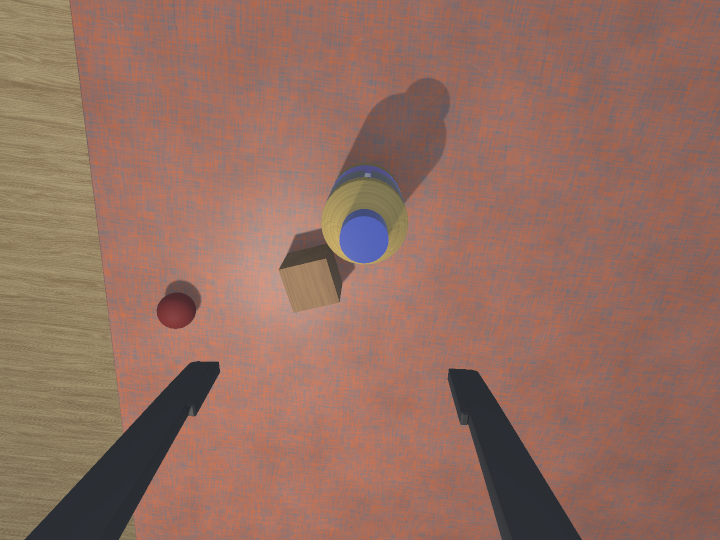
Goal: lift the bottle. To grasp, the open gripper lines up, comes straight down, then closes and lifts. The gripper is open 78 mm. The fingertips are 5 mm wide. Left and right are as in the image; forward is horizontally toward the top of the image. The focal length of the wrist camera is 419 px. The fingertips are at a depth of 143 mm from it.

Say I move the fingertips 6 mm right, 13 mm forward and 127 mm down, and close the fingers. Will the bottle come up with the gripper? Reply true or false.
true

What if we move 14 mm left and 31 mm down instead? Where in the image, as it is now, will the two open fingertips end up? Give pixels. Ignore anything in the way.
(211, 321) and (400, 326)

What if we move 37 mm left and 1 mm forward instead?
(113, 363) and (339, 370)

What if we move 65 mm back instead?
(240, 502) and (435, 508)

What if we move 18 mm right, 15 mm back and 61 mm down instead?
(301, 319) and (460, 324)

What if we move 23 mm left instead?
(152, 365) and (379, 372)

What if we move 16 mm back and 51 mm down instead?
(261, 332) and (427, 336)
